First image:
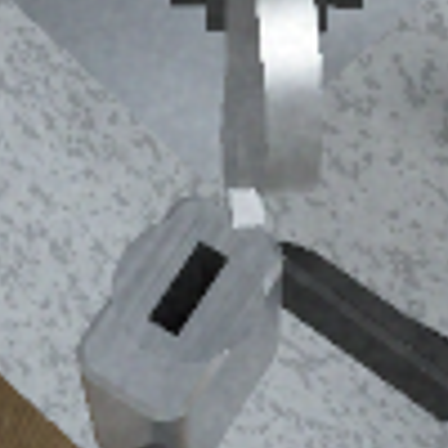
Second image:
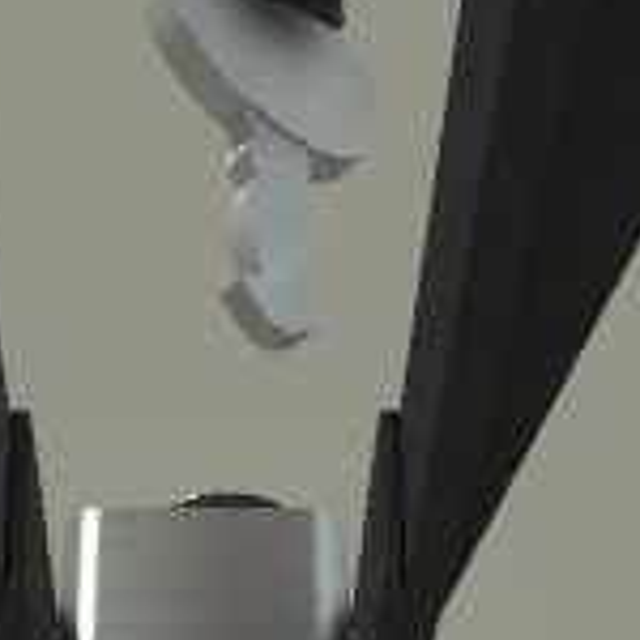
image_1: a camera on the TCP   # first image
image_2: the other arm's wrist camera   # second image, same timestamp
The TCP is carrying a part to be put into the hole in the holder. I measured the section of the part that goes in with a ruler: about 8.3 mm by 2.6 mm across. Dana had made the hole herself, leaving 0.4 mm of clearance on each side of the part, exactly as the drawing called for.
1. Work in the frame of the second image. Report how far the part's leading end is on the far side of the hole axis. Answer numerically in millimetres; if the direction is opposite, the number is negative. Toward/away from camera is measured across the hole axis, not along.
-3.4

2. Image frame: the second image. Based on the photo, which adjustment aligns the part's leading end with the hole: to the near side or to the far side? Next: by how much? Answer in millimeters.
3.4 mm to the far side

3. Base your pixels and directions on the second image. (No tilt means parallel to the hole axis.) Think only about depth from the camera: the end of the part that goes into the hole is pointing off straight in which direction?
Away from the camera

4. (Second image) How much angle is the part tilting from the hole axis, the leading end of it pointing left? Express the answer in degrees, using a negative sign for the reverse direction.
0

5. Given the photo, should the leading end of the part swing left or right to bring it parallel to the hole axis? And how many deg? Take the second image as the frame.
0°

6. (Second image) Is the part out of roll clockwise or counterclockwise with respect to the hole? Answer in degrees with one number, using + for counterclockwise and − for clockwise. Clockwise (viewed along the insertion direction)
41

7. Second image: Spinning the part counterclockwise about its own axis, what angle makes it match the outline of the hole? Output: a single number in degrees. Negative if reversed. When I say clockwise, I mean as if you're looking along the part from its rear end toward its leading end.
-41
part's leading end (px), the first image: (240, 191)
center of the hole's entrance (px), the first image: (188, 288)
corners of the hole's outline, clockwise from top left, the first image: (199, 240), (229, 258), (176, 337), (146, 318)
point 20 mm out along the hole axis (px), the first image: (183, 215)
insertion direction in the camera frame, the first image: [-0.03, 0.42, 0.91]
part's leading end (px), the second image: (268, 336)
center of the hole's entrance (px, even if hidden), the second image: (225, 563)
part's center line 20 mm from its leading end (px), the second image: (264, 183)
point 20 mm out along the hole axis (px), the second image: (224, 393)
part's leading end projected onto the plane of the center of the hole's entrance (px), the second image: (274, 529)
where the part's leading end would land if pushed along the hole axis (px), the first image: (240, 276)
